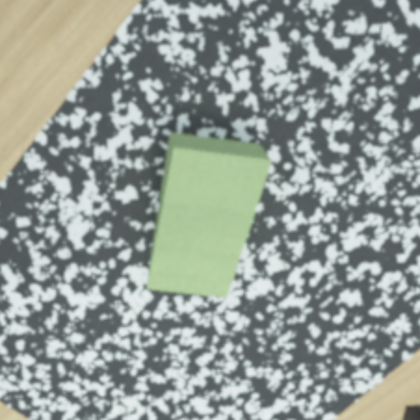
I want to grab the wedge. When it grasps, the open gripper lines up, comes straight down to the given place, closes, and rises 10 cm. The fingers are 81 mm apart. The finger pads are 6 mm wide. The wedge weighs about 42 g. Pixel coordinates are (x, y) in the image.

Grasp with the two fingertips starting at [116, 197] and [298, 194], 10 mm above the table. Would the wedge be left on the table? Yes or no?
No
